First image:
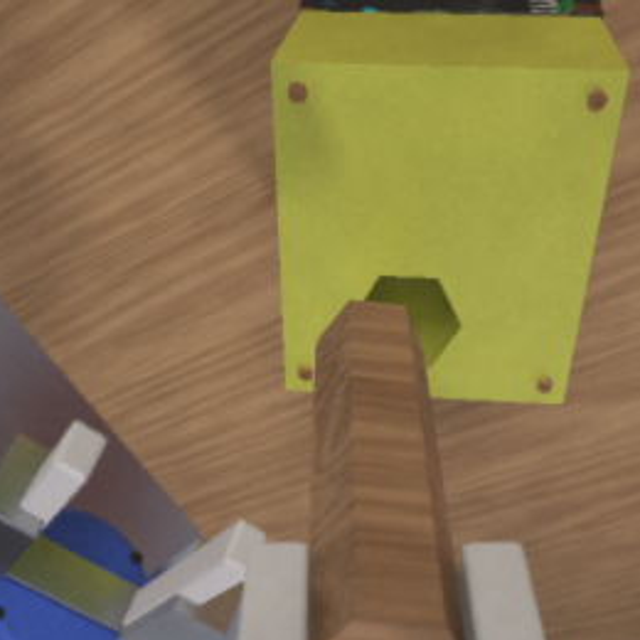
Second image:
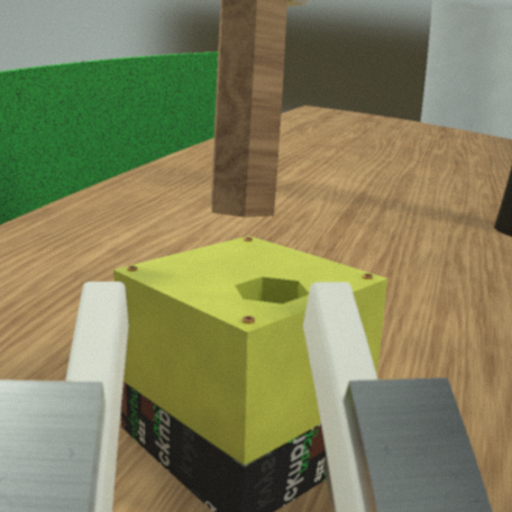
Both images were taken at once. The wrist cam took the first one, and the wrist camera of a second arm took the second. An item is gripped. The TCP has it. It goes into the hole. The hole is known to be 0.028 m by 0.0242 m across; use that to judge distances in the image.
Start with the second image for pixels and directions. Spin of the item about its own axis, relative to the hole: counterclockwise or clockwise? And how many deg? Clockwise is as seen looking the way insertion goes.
7° clockwise

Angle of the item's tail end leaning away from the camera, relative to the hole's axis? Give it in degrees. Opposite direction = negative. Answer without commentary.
+4

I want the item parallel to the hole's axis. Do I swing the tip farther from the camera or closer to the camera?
farther

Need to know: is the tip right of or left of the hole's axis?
left

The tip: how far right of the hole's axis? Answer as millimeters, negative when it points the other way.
-11

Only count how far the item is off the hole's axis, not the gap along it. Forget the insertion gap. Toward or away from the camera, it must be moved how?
Toward the camera

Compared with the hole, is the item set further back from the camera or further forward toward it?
Further back

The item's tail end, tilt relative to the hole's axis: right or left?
right
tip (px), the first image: (370, 347)
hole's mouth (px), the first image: (405, 323)
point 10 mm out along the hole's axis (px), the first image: (404, 343)
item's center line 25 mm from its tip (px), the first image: (373, 407)
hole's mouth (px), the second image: (271, 289)
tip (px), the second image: (241, 211)
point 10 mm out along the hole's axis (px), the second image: (272, 262)
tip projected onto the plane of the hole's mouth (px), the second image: (241, 288)
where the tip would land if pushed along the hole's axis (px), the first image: (378, 290)
